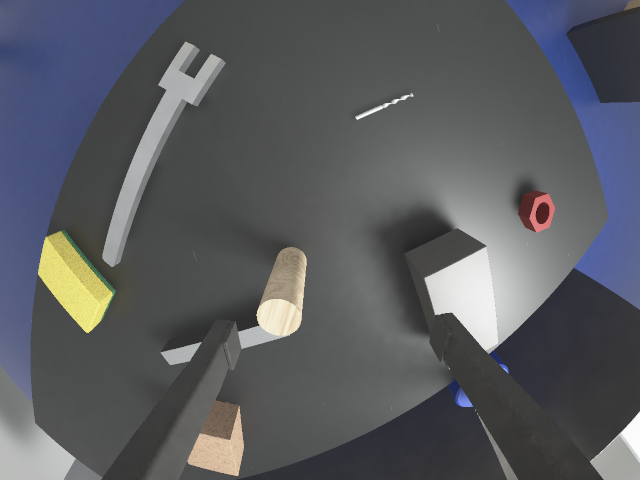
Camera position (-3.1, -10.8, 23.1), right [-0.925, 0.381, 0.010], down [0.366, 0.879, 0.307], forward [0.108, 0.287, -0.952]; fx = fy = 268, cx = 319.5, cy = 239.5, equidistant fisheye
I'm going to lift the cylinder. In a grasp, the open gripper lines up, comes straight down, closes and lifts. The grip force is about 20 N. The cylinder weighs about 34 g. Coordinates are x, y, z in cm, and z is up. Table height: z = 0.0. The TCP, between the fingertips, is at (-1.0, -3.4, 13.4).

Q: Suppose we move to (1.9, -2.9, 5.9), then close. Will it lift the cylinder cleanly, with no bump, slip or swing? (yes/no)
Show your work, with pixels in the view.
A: Open fingertips: (235, 287) and (358, 286)
Their height above the table: 5.9 cm
Way in: clear.
The fingers overlap it by 3.4 cm from their tips.
Width at the pads: 2.9 cm
Once gripped, the pads press on it about 5° from head-on.
Weight: about 34 g
Center of mass: (286, 284), 0.3 cm horizontally from the middle of where it's gripped
The pads can hold that.
Answer: yes

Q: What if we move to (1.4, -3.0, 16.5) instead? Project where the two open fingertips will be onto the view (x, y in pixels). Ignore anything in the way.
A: (181, 395) and (403, 400)

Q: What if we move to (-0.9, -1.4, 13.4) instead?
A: (258, 364) and (435, 356)
